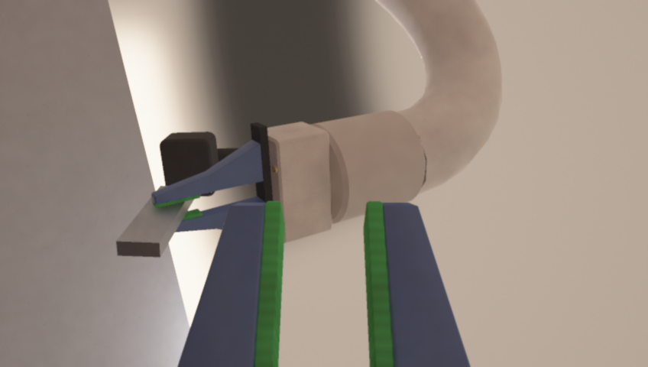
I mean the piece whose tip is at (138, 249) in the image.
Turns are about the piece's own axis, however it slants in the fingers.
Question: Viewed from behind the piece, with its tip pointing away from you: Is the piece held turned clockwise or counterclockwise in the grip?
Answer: counterclockwise
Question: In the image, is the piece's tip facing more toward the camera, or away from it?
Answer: toward
